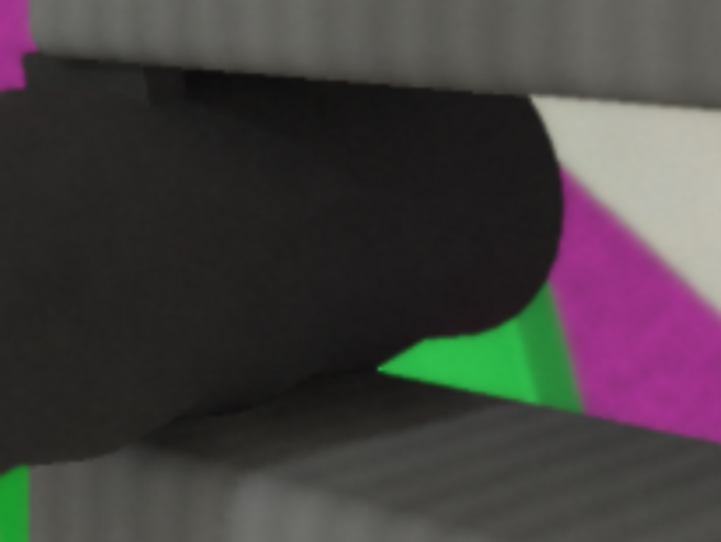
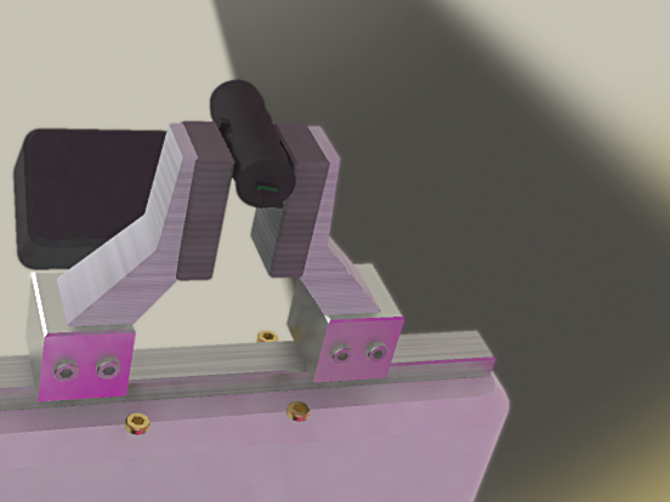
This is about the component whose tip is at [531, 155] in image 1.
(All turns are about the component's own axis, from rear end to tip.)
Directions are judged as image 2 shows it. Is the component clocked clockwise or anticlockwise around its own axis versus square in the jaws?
clockwise

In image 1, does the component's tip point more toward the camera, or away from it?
away

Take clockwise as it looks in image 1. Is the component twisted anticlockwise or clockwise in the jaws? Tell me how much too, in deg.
anticlockwise, 9°

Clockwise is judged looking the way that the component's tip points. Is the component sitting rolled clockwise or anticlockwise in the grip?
anticlockwise

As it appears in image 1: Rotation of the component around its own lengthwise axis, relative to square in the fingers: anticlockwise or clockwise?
anticlockwise
